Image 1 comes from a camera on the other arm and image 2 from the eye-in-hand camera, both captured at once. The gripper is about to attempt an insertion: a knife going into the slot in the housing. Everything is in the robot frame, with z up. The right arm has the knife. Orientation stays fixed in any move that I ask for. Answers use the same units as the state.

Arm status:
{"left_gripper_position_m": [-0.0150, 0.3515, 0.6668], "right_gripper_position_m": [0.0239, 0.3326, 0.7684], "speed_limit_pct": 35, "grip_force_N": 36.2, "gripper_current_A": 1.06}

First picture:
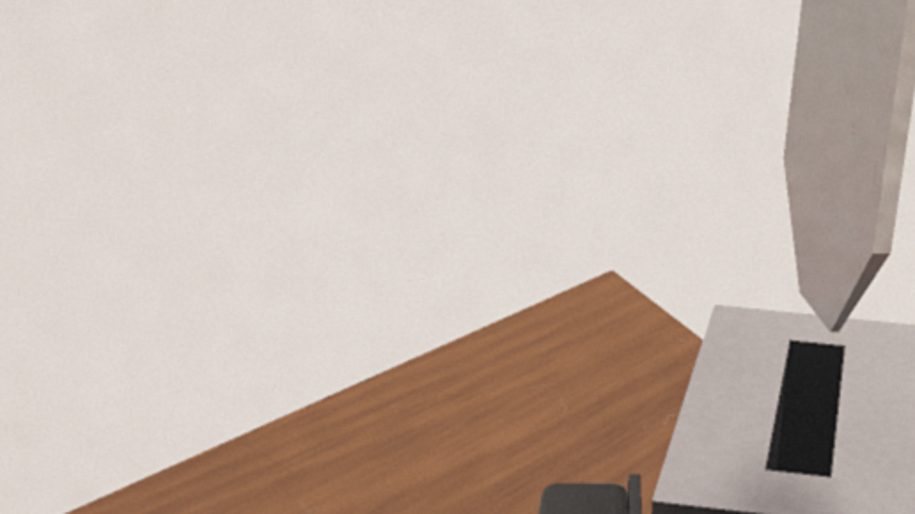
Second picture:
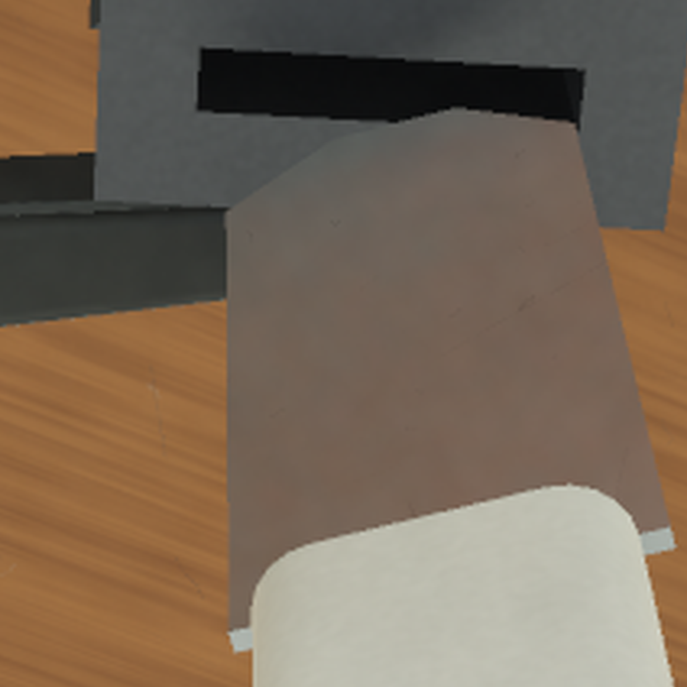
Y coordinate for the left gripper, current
0.3515
